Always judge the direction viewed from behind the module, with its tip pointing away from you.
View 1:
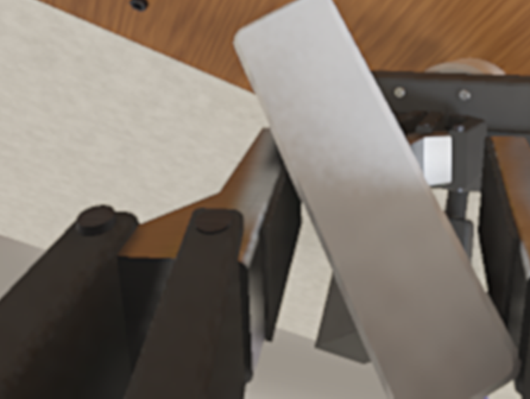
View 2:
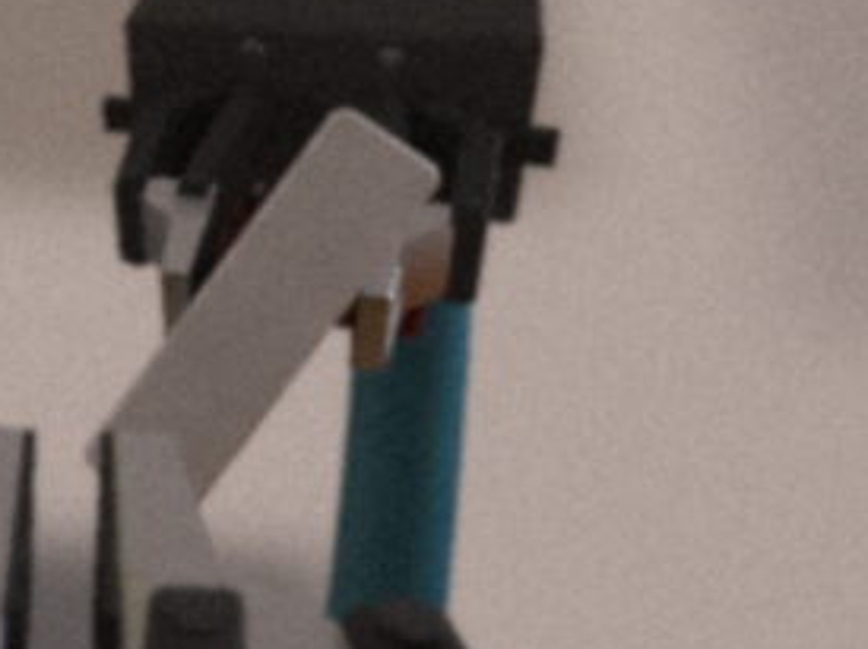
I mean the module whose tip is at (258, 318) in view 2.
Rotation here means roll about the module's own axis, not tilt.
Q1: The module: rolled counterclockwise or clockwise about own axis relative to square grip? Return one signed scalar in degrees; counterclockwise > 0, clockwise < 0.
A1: 30

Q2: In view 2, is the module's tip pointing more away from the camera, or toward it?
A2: toward

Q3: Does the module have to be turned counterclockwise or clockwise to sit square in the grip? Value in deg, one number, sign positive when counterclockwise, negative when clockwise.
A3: -30
